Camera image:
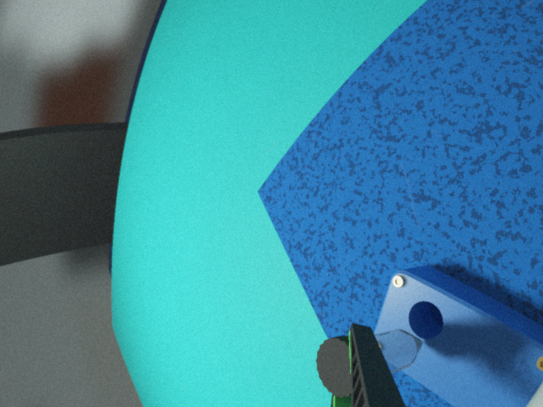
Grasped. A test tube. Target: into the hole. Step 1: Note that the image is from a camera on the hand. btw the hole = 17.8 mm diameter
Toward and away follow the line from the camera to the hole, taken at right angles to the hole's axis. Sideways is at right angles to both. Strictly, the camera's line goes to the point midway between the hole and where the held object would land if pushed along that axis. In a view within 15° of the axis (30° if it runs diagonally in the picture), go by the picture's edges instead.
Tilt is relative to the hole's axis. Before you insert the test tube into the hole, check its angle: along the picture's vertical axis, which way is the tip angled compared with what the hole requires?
Down
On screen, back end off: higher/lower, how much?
Higher, 7°
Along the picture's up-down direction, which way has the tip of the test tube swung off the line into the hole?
Downward
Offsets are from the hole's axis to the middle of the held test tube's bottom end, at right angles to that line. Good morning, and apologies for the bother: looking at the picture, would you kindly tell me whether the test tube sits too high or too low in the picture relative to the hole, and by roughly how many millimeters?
Too low, by 7 mm
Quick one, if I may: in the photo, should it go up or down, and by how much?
Up, 7 mm
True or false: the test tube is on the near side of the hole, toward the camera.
False
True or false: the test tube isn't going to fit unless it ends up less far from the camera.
True
